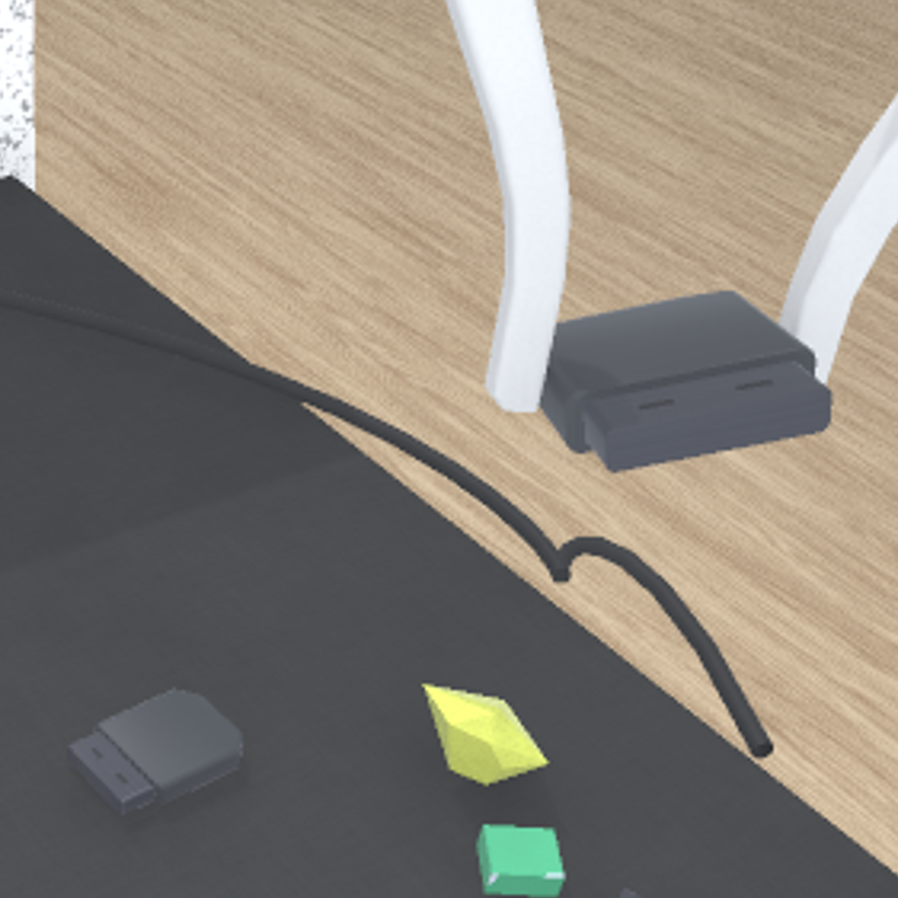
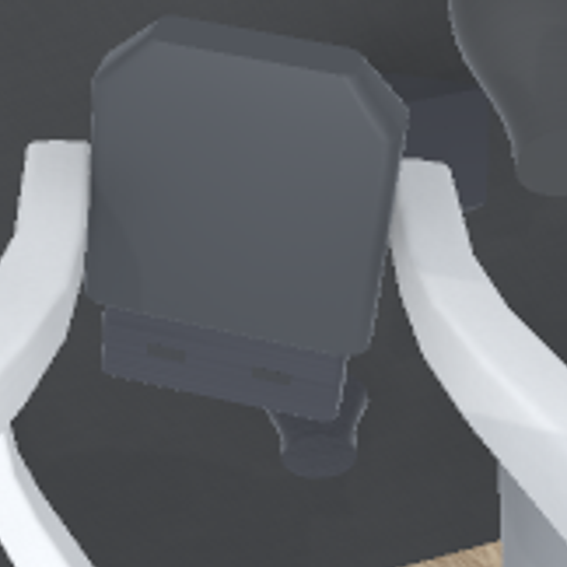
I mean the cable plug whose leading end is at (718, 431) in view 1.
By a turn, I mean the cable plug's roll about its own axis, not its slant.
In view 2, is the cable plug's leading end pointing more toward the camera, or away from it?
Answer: away
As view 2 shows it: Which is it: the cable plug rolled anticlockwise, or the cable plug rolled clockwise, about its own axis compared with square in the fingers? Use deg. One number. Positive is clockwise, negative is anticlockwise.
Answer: 15
